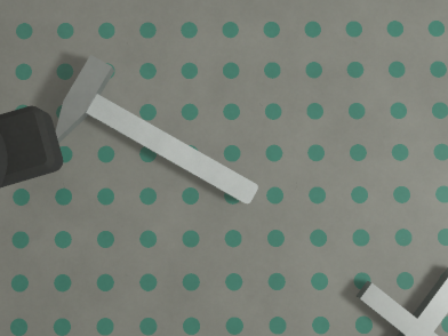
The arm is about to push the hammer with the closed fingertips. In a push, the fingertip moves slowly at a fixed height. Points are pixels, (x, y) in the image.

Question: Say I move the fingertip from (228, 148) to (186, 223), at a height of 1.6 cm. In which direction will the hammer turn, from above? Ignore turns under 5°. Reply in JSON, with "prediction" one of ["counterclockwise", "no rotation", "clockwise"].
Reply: {"prediction": "clockwise"}
